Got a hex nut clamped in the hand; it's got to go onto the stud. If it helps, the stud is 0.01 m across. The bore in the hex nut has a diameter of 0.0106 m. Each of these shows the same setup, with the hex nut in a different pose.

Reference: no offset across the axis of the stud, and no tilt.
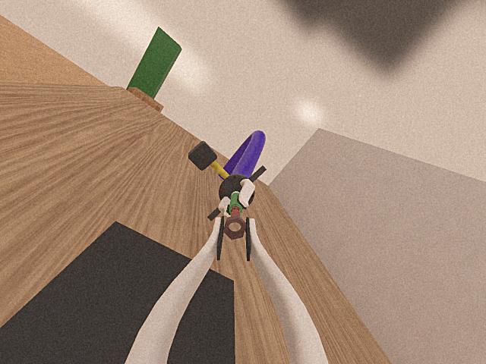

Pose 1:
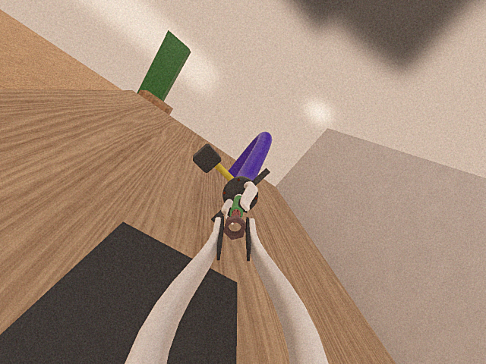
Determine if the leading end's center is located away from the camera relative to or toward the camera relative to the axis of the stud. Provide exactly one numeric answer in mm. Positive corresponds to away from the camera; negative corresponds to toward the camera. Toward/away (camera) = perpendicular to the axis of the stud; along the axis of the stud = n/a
-4.3

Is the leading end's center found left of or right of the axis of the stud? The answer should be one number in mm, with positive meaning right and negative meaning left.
0.6
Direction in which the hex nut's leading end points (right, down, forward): [-0.03, -0.10, 0.99]

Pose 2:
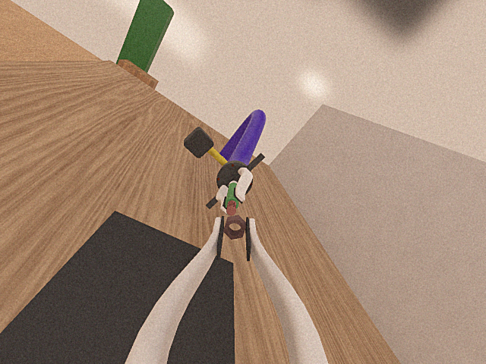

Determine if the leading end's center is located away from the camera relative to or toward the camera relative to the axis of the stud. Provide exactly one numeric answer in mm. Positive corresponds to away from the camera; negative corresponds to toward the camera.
-0.5

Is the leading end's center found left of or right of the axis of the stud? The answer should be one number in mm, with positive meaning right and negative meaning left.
4.5
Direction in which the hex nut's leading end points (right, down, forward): [0.05, -0.23, 0.97]

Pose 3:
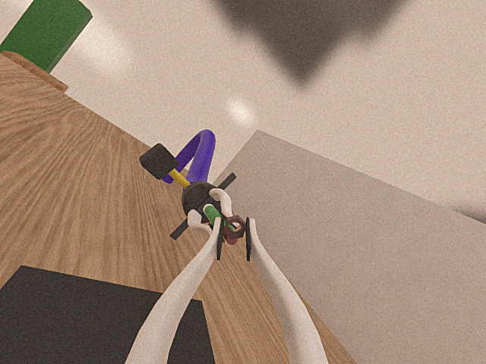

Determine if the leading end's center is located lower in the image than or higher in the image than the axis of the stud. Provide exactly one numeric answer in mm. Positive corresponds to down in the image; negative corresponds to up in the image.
-13.8

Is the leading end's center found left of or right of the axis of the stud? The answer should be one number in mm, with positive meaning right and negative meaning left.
0.8
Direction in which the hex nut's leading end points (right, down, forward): [-0.03, -0.10, 0.99]
